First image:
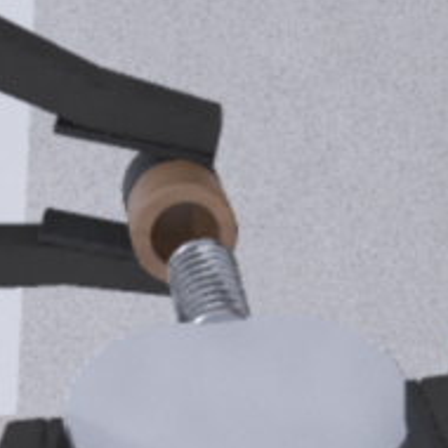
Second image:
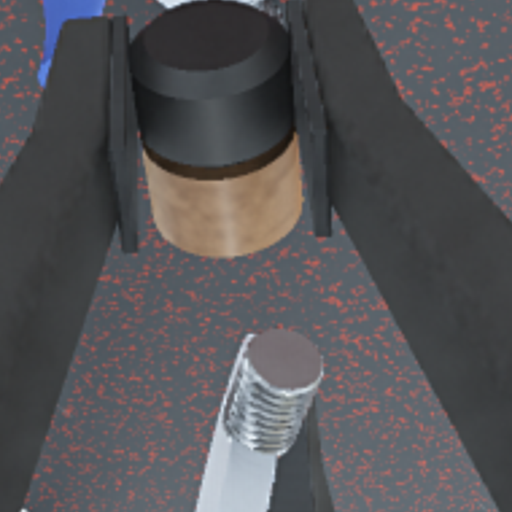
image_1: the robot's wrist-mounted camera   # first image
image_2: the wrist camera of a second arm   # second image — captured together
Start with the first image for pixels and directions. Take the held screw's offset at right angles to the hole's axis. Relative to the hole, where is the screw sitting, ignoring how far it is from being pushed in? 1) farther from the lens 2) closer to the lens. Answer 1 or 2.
2
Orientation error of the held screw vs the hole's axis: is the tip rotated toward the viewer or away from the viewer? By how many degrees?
18° toward
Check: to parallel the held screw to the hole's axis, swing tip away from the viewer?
yes
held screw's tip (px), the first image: x=201, y=265
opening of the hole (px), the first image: x=185, y=236
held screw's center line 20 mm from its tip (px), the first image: x=226, y=366
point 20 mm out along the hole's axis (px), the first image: x=201, y=286
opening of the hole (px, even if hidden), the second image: x=227, y=207
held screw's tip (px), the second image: x=285, y=358
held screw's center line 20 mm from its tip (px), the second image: x=248, y=449
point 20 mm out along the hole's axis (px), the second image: x=242, y=329
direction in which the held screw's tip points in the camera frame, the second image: [0.17, -0.71, -0.69]
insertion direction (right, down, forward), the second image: [-0.13, -0.78, -0.62]
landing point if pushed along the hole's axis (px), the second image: x=271, y=212
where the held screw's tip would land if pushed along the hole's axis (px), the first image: x=181, y=205
